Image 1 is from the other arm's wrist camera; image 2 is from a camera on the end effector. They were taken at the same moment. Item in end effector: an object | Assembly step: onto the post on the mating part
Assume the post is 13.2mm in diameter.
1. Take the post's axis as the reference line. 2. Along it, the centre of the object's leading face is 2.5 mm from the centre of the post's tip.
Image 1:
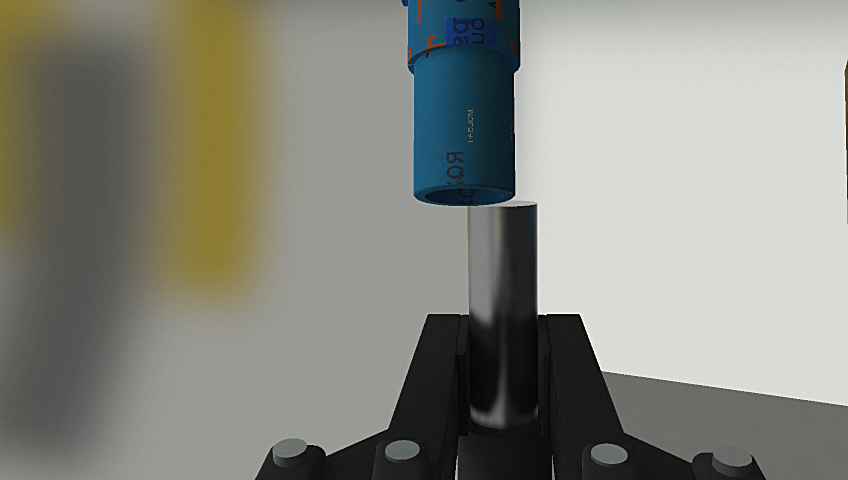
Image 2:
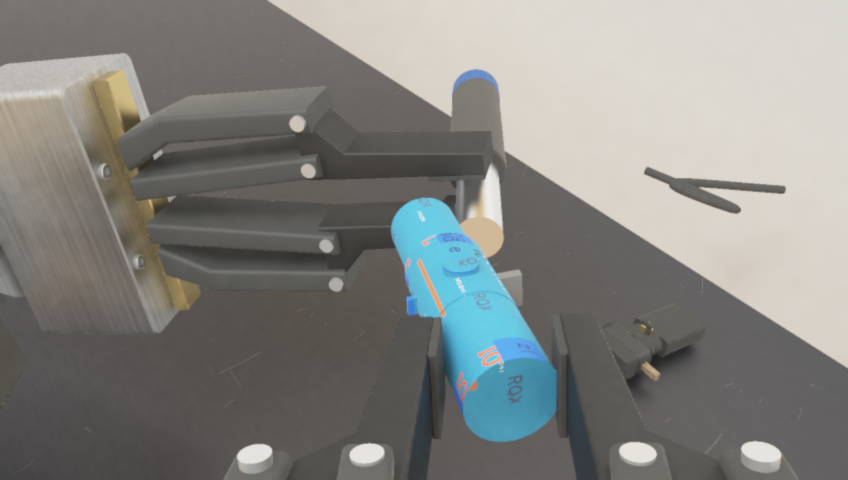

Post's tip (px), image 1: (502, 203)
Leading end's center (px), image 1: (464, 196)
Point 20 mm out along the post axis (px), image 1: (501, 95)
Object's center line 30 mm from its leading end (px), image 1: (463, 29)
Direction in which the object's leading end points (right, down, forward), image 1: [0.00, 0.99, -0.15]
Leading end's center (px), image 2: (422, 227)
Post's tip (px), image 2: (479, 238)
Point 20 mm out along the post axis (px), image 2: (479, 278)
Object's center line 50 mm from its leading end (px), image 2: (477, 331)
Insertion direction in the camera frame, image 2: [0.05, -0.50, 0.87]
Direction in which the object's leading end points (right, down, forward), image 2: [-0.23, -0.45, 0.86]
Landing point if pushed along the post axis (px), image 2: (423, 222)
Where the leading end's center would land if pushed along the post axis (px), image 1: (464, 211)
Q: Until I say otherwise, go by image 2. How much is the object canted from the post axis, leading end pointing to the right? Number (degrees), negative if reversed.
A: -16.0
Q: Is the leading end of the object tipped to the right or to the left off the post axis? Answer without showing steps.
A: Left
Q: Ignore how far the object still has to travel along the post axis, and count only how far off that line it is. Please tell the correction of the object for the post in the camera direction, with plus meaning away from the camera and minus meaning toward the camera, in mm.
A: +4.0 mm
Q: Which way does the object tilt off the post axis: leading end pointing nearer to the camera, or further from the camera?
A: Further
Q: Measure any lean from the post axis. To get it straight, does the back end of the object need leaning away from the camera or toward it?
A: Away from the camera
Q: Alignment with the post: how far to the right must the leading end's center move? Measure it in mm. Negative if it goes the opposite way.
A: 15.1
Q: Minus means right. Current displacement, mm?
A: 15.1 mm
